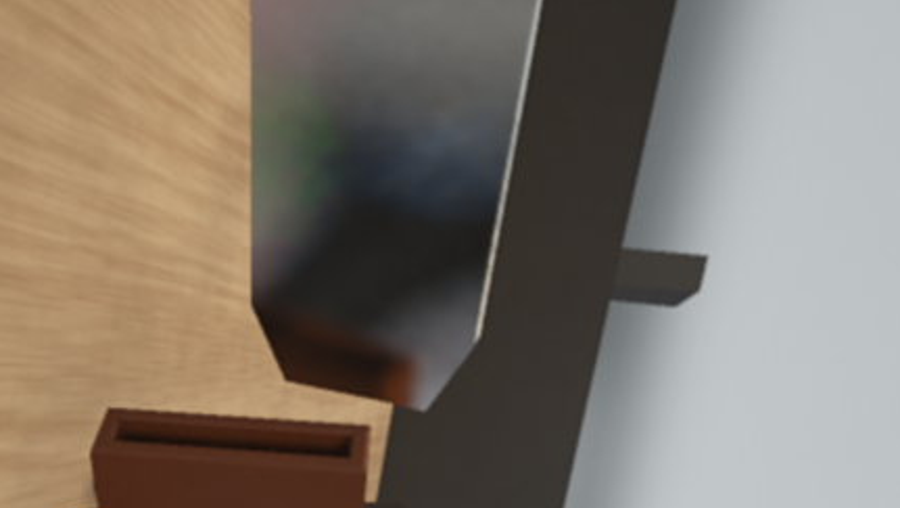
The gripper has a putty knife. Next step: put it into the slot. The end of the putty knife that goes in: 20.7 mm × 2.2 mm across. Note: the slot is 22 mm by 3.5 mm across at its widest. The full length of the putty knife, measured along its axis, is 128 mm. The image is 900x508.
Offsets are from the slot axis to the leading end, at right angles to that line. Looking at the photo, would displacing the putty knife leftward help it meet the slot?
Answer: Yes
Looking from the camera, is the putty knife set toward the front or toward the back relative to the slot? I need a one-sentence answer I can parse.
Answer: It is set toward the back.
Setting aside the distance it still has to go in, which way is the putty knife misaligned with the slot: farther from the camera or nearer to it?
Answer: Farther
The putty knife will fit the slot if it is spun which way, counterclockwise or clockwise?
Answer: counterclockwise
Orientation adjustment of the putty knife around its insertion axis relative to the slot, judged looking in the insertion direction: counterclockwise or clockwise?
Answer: counterclockwise
